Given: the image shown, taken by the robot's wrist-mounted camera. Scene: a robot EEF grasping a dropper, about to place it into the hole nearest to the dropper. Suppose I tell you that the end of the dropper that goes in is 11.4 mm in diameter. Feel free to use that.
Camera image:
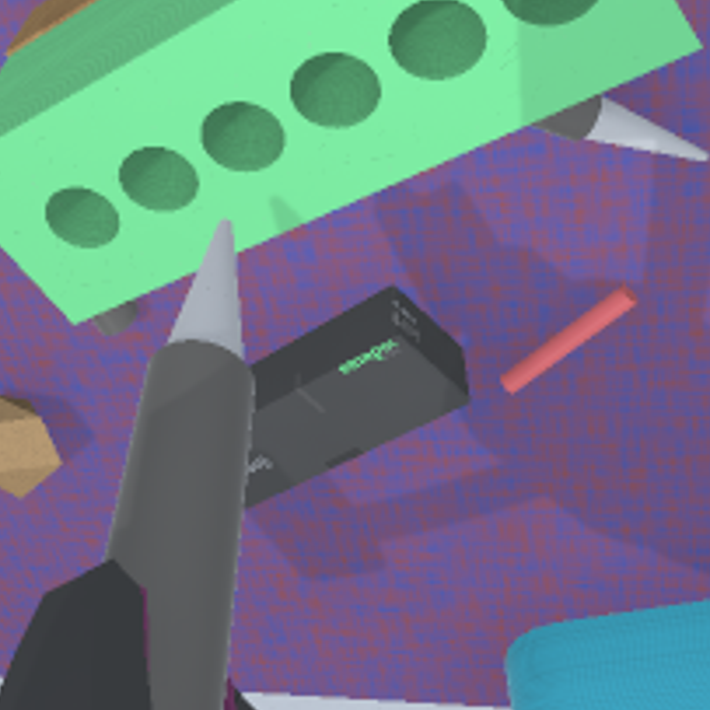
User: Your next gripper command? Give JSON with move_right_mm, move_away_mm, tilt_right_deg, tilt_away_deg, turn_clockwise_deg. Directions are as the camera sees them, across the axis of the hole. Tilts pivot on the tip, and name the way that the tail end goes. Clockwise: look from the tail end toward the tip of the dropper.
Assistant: {"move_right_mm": 0.4, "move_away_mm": -1.0, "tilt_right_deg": 0, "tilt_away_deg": 0, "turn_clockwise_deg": 0}
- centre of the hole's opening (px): (242, 137)
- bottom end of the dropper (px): (225, 224)
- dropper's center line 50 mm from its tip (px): (177, 517)
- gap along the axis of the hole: 22.8 mm
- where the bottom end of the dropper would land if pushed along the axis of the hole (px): (239, 141)
